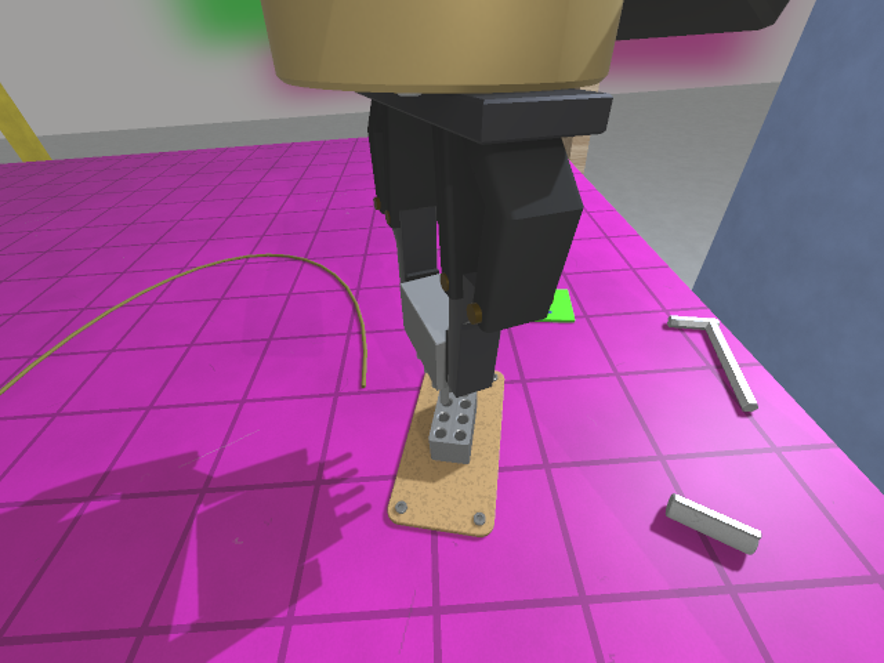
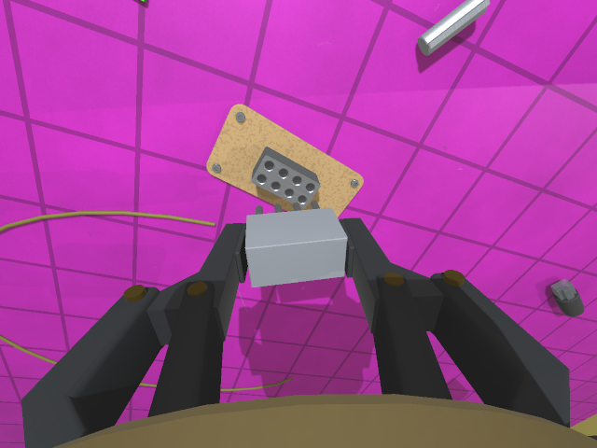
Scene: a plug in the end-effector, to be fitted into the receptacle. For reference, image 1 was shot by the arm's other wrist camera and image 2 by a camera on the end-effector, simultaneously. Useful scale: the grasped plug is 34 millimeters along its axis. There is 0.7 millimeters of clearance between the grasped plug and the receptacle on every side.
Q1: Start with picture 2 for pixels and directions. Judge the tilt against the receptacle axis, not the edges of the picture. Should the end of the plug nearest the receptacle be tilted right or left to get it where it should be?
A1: right
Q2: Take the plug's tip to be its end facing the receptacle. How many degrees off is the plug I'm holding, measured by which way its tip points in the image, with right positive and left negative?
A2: -3°
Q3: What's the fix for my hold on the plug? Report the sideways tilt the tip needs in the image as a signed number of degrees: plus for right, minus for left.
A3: 3°
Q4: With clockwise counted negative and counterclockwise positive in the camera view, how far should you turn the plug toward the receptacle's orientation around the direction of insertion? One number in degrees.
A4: -33°
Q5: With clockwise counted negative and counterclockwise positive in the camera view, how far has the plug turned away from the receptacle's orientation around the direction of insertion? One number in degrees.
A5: +33°
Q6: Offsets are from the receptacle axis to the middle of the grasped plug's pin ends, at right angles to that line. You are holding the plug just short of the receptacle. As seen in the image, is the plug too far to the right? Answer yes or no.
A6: No
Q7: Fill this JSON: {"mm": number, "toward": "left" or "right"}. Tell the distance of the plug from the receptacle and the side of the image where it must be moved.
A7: {"mm": 1, "toward": "right"}
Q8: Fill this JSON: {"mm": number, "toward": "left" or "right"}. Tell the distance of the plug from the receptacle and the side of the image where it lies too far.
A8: {"mm": 1, "toward": "left"}
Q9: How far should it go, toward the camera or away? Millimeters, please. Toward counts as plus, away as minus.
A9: +4 mm
